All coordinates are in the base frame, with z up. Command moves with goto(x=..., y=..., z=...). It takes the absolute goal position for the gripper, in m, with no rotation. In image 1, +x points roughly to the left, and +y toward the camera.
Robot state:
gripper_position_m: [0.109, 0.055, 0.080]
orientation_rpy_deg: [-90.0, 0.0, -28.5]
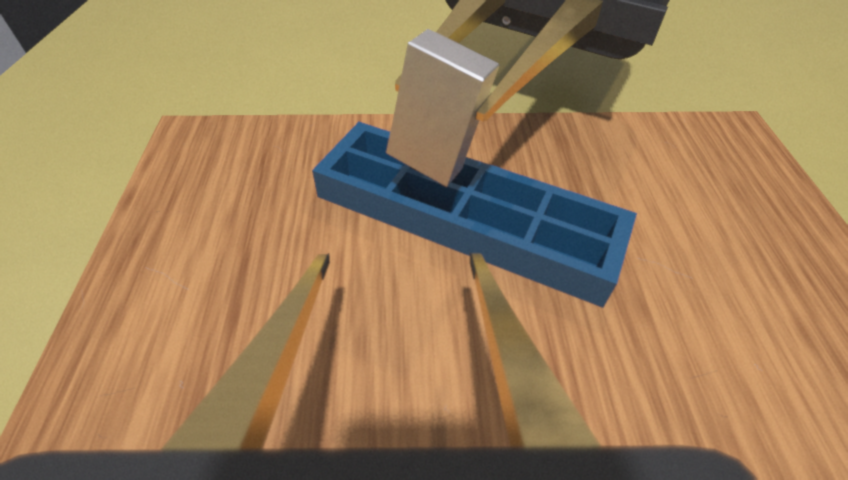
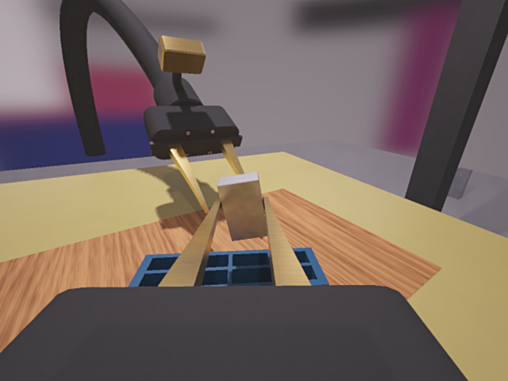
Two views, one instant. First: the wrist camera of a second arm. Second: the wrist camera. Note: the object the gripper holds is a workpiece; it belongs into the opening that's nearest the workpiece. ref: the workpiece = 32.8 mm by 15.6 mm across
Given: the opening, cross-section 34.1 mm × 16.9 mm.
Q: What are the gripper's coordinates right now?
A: [0.109, 0.055, 0.080]
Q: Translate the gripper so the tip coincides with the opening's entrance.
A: goto(x=0.107, y=0.050, z=0.055)
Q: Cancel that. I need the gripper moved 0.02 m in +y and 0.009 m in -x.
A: goto(x=0.100, y=0.075, z=0.080)
